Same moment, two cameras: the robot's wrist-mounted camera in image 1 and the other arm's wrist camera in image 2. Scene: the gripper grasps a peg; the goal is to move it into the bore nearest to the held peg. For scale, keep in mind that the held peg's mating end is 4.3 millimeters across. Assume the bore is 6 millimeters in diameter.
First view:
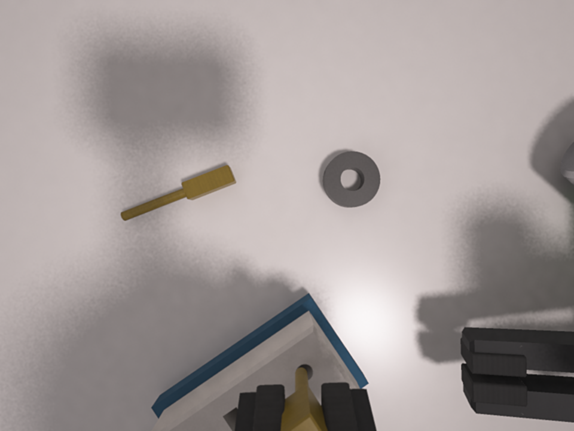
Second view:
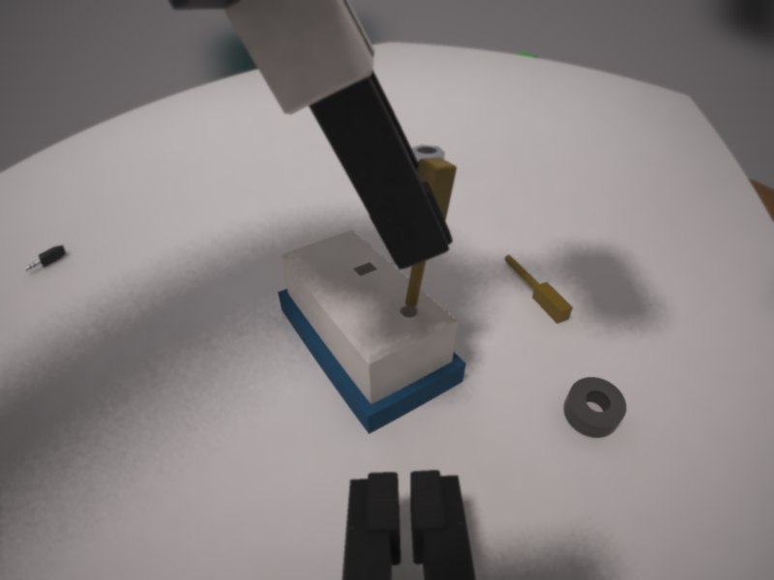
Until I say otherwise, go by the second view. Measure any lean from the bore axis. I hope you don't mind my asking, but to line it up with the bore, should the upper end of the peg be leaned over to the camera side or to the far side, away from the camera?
Camera side
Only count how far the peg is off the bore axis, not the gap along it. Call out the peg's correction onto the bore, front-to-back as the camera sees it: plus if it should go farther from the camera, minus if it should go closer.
-1.5 mm
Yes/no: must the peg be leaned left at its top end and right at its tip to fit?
yes
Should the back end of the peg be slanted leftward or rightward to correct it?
It should be slanted leftward.
